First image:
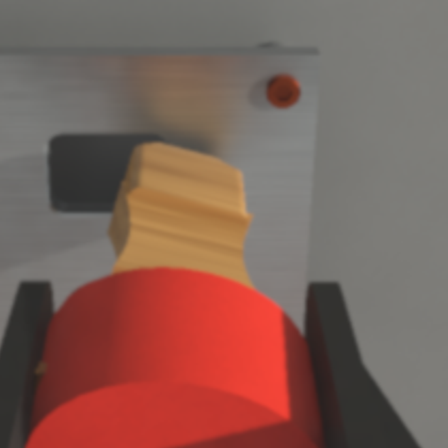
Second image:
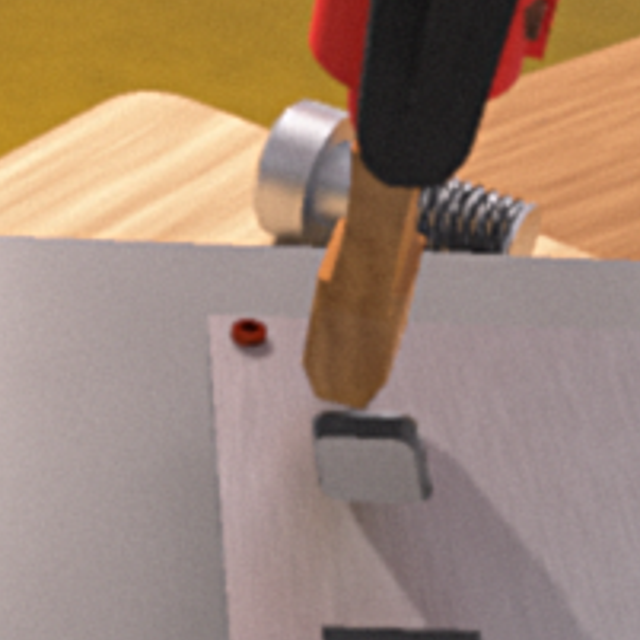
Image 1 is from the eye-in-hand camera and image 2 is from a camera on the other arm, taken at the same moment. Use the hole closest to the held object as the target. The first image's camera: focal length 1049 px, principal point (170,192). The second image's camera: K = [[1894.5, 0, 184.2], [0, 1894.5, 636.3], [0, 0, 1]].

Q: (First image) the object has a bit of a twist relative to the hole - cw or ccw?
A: cw

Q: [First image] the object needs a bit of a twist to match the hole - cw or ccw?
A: ccw

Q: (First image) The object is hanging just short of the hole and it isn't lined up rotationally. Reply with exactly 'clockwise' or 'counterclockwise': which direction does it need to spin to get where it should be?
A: counterclockwise

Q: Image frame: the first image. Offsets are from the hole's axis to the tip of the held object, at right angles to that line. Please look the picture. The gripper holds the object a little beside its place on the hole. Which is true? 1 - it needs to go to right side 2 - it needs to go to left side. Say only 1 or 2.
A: 2

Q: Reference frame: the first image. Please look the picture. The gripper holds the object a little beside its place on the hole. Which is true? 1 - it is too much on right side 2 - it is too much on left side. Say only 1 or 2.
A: 1

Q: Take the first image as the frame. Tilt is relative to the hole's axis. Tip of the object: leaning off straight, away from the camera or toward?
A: Toward

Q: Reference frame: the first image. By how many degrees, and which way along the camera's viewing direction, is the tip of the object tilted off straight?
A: 3° toward the camera

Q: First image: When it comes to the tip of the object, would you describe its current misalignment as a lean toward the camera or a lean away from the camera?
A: Toward

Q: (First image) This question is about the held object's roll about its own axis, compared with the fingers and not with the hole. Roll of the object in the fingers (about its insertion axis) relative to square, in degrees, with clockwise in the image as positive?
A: 16°

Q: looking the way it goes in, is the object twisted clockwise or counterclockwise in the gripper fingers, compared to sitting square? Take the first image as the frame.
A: clockwise

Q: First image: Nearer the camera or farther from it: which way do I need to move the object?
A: Farther from it.
